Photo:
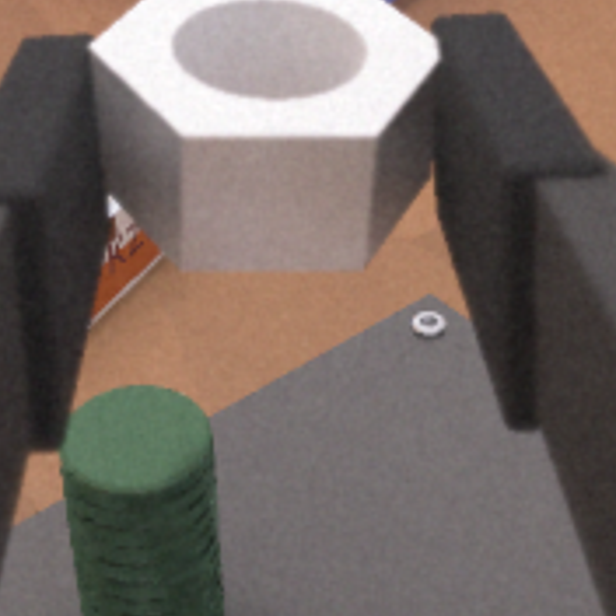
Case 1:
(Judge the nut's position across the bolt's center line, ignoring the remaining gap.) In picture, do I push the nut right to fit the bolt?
No
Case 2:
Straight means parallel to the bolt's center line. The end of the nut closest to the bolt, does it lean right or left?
It leans left.
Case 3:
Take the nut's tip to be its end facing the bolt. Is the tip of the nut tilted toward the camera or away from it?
away
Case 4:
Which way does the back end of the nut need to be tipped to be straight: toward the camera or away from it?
The back end needs to be tipped away from the camera.
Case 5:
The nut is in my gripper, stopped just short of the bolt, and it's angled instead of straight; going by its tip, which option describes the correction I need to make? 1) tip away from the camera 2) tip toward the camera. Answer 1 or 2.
2
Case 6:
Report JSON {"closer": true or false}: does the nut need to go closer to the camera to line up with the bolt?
{"closer": false}
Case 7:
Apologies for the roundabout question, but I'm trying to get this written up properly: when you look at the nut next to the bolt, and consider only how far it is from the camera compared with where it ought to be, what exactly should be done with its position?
Move it farther from the camera
